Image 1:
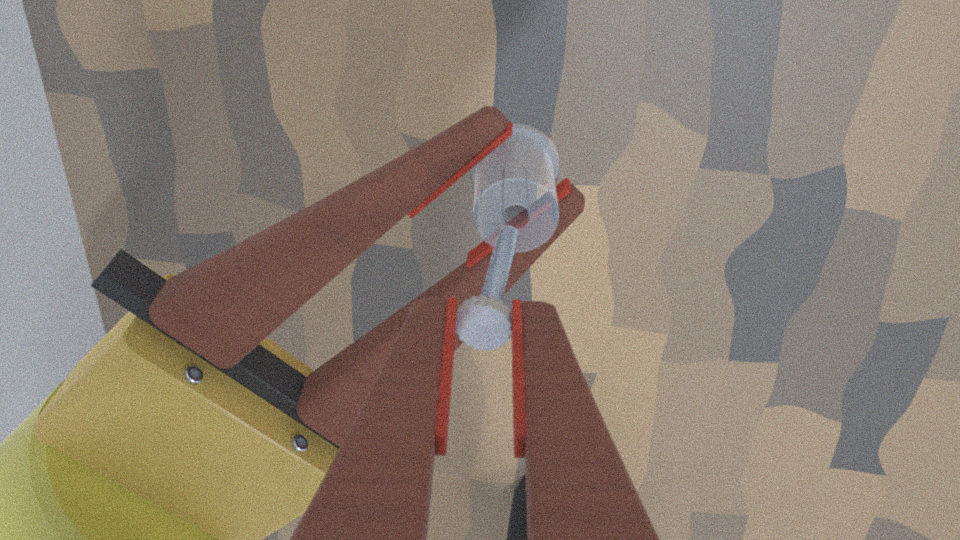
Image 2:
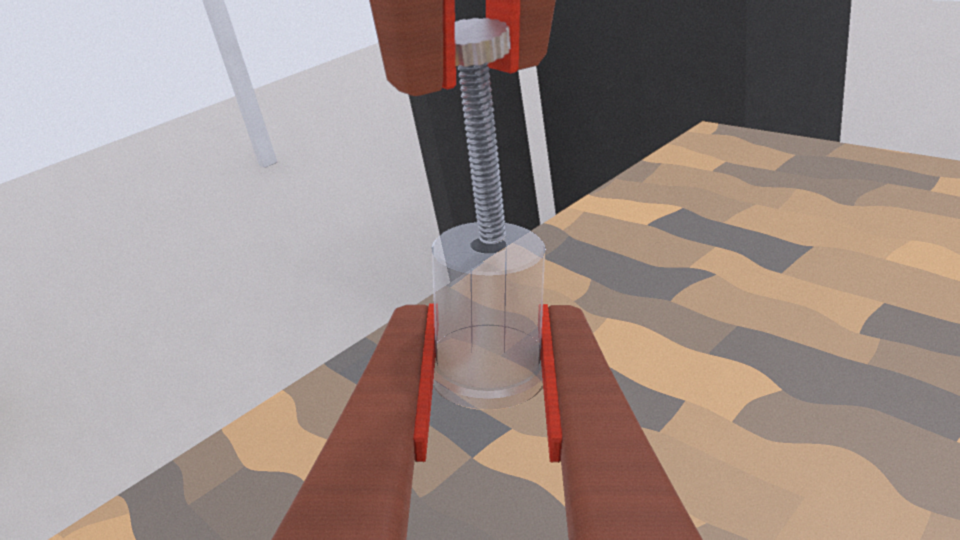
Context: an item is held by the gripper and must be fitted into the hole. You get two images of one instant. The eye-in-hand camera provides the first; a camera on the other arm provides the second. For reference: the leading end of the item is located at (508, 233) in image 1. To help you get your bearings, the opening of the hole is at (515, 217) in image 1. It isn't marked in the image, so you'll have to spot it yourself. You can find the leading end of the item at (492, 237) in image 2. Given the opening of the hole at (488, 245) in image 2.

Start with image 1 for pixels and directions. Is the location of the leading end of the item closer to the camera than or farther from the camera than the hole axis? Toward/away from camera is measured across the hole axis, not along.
Farther

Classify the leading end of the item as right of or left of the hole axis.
Left

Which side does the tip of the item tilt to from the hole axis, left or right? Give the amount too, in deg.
9° right
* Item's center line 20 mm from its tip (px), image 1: (492, 292)
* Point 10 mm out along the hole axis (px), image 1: (516, 243)
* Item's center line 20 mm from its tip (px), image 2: (478, 108)
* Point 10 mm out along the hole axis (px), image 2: (488, 183)
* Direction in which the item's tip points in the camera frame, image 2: [0.10, 0.81, 0.58]
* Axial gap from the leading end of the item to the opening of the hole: 3 mm
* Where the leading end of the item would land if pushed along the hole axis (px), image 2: (492, 252)
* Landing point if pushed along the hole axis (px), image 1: (508, 226)
